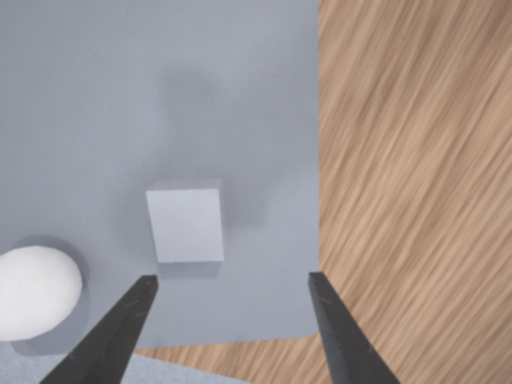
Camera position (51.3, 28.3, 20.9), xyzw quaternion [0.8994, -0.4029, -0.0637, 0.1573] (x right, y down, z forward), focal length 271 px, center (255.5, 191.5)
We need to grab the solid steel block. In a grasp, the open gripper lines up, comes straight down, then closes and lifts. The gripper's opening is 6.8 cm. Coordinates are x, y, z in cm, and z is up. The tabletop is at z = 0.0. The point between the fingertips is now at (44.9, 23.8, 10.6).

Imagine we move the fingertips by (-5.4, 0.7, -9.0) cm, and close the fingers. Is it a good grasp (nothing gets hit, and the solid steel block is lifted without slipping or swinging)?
Yes.

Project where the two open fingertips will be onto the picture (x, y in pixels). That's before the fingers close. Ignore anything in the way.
(148, 246) and (232, 245)

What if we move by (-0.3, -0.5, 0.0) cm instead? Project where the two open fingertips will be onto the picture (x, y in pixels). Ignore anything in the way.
(164, 291) and (312, 288)

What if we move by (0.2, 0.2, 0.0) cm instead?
(157, 275) and (308, 272)

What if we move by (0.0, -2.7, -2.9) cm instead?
(213, 274) and (330, 271)

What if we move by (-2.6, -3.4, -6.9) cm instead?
(206, 268) and (297, 266)
